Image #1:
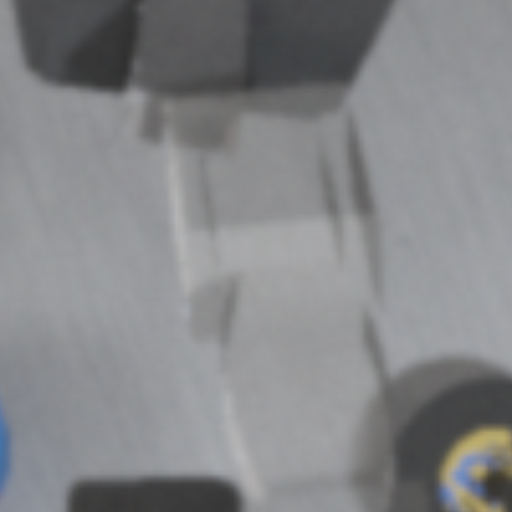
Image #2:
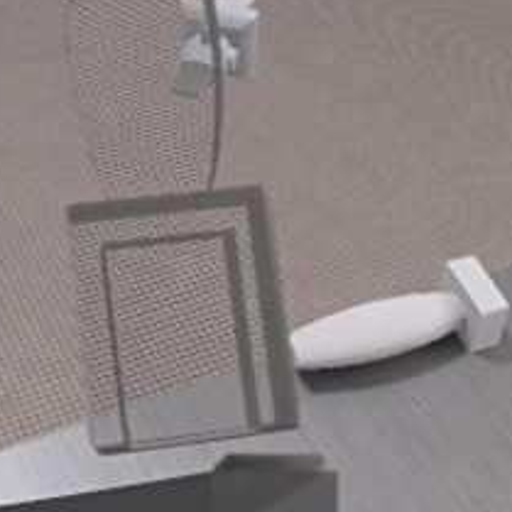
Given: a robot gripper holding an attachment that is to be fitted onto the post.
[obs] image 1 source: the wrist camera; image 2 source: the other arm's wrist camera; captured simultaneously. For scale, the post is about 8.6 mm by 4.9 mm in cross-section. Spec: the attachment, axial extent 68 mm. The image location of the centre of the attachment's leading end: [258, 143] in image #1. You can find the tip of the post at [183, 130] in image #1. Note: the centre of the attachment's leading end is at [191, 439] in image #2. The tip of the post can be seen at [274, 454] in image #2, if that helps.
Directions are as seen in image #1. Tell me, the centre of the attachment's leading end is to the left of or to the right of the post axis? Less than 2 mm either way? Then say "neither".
Right
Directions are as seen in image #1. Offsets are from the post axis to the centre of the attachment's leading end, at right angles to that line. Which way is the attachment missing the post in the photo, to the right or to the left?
It's missing it to the right.
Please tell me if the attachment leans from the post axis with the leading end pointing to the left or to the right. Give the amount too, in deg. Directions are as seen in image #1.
8° left
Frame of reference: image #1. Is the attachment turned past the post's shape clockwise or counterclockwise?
counterclockwise
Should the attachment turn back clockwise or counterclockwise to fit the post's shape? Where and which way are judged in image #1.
clockwise
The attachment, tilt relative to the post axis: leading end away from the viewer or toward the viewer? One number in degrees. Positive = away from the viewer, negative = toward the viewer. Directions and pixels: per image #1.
1
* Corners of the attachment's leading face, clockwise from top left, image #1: [163, 97], [346, 79], [349, 186], [172, 204]
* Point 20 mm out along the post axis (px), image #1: [169, 298]
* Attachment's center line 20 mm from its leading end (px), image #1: [290, 309]
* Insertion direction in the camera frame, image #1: [0.03, -0.56, 0.83]
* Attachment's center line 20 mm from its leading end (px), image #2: [155, 158]
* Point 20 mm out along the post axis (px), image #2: [273, 174]
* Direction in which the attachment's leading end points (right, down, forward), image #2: [0.13, 0.98, -0.14]
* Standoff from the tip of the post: 1.1 mm
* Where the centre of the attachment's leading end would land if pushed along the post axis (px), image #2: [191, 454]
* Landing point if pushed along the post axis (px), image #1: [258, 134]
